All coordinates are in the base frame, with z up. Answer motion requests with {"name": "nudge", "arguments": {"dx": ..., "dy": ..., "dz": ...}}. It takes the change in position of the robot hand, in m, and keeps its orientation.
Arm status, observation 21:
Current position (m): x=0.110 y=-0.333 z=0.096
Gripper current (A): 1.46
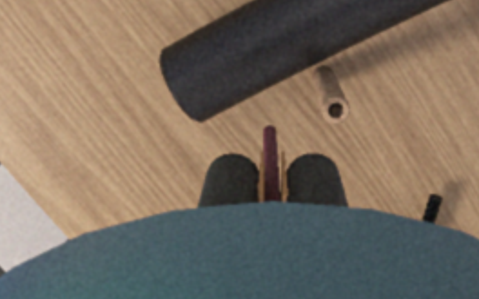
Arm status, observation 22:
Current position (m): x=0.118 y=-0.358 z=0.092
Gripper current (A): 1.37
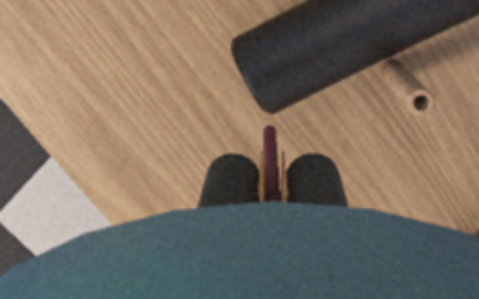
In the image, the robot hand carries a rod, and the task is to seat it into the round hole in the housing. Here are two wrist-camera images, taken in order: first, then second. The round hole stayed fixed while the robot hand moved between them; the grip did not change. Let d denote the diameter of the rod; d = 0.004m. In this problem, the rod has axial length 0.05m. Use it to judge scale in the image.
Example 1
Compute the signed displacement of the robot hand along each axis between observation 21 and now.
x=0.008 y=-0.025 z=-0.004
